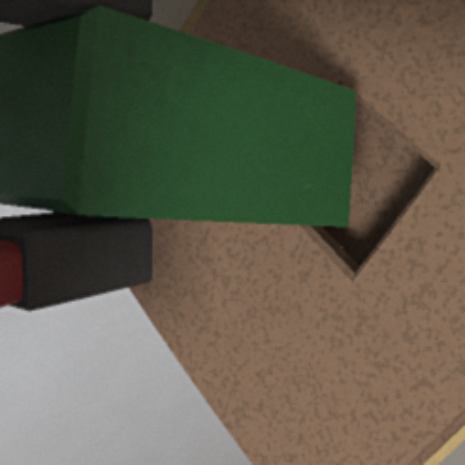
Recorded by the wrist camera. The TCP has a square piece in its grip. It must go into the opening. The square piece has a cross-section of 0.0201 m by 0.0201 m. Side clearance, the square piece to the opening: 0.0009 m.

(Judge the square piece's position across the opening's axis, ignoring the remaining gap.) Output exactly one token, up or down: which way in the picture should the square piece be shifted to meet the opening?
down

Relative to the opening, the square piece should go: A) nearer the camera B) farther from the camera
A

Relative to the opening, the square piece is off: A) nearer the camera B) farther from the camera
B

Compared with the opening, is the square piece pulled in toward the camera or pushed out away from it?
Pushed out
